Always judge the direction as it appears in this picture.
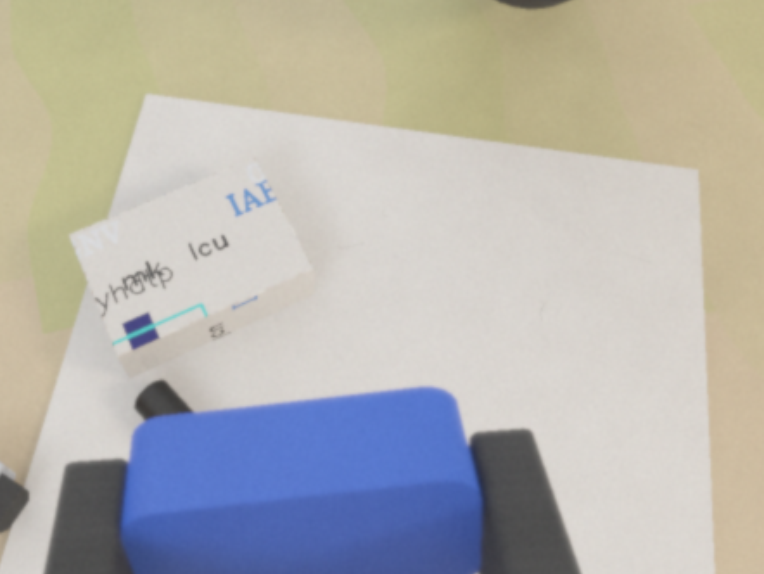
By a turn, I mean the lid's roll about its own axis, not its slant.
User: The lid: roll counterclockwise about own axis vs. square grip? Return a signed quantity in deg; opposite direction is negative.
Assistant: +4
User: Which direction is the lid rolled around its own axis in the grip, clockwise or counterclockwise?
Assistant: Counterclockwise
